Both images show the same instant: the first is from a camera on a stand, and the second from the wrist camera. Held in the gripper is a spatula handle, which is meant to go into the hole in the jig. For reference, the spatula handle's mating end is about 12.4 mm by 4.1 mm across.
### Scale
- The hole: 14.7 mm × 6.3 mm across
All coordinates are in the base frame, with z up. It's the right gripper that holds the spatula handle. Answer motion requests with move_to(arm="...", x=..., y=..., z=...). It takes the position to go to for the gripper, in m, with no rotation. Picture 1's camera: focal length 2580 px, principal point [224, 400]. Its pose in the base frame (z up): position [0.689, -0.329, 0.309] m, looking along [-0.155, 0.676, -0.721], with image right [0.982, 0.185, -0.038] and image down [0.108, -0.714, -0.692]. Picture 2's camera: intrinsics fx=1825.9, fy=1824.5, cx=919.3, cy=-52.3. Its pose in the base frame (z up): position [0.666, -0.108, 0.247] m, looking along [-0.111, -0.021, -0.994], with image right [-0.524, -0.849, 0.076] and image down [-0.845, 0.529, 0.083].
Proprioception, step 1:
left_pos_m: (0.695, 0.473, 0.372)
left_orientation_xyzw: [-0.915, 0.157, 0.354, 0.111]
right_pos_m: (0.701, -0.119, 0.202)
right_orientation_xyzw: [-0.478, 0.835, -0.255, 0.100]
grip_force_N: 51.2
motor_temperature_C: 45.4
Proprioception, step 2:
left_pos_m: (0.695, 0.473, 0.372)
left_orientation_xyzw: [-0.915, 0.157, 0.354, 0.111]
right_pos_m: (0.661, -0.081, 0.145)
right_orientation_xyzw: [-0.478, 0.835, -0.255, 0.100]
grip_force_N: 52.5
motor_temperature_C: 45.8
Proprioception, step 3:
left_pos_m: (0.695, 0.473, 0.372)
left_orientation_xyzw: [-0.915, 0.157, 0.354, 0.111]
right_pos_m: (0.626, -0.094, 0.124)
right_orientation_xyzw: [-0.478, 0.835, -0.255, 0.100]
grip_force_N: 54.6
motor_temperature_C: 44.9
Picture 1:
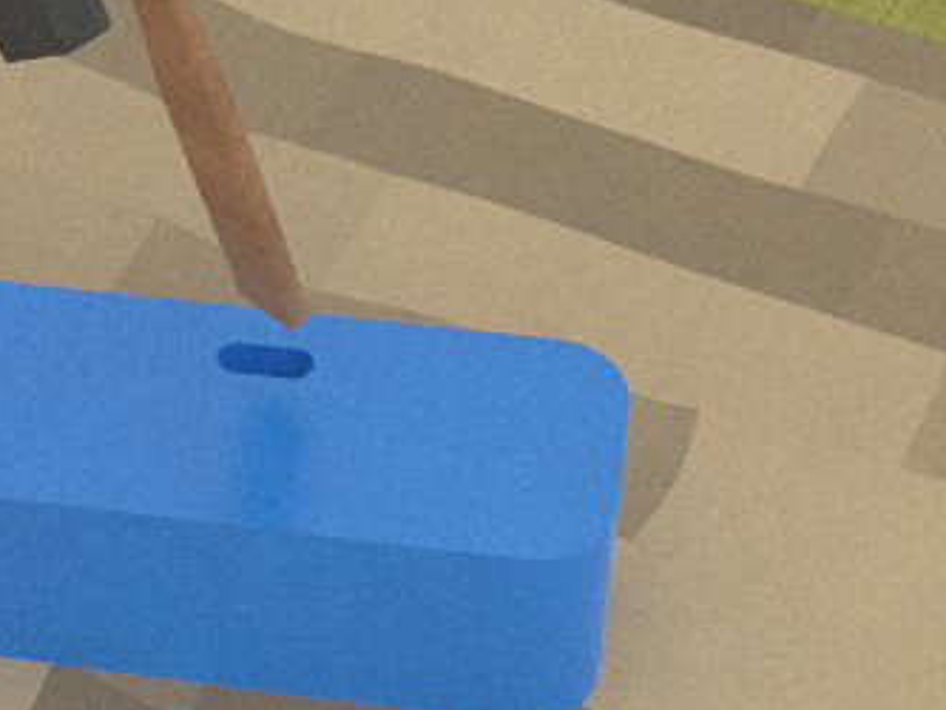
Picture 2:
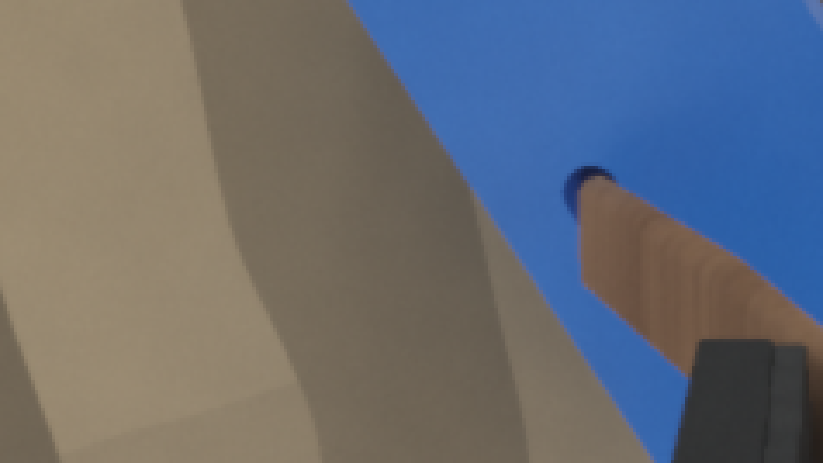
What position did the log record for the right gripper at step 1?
(0.701, -0.119, 0.202)

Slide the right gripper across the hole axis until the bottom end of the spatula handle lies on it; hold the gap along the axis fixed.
move_to(arm="right", x=0.624, y=-0.094, z=0.124)

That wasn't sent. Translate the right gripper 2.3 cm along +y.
move_to(arm="right", x=0.626, y=-0.071, z=0.124)

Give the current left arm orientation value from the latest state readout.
[-0.915, 0.157, 0.354, 0.111]
